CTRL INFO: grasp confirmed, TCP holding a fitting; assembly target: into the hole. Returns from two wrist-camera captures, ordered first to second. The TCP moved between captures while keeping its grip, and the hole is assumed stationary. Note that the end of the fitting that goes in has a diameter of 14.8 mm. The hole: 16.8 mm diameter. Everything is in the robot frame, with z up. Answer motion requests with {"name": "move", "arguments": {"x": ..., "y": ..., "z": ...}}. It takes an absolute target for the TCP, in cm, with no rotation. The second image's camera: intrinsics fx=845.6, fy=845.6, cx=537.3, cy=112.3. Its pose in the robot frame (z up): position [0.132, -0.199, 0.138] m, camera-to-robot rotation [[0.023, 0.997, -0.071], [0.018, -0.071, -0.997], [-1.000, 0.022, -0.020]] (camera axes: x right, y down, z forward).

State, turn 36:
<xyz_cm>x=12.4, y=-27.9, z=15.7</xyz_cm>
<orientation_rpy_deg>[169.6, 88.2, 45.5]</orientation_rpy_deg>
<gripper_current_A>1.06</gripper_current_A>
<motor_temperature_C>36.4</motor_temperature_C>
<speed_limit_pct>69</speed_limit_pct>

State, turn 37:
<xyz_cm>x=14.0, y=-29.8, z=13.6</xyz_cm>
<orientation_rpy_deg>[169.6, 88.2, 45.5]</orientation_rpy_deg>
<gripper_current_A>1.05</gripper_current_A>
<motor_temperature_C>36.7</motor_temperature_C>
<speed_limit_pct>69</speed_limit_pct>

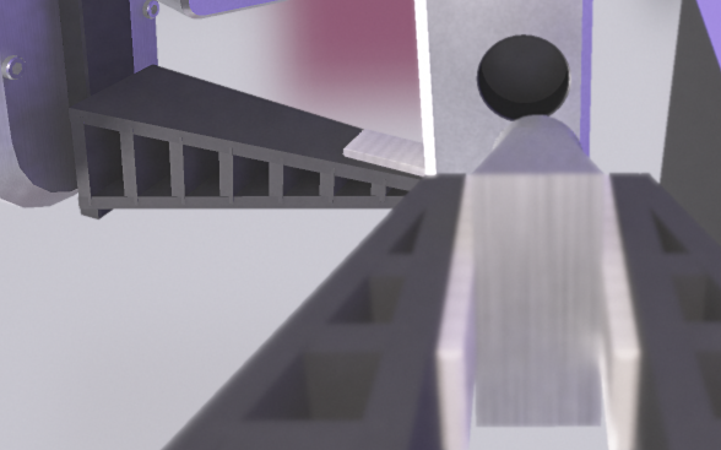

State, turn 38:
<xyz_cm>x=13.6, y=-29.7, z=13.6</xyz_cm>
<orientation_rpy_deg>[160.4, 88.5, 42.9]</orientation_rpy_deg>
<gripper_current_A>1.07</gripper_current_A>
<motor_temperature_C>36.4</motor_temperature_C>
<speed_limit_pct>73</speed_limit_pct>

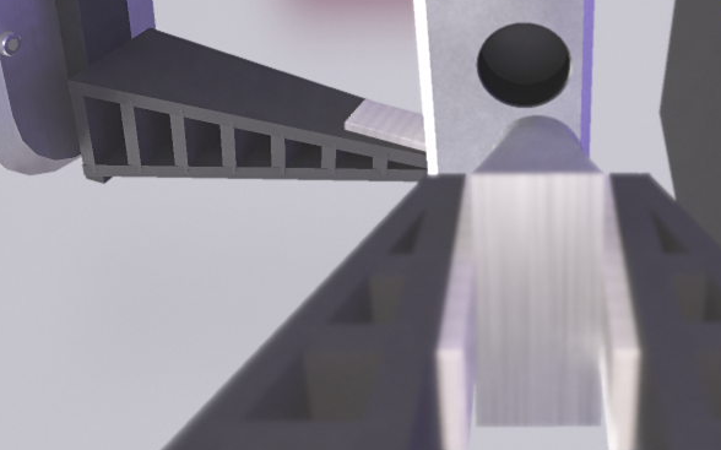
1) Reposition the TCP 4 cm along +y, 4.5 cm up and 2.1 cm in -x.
{"name": "move", "arguments": {"x": 11.5, "y": -25.7, "z": 18.1}}

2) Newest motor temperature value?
36.4 C
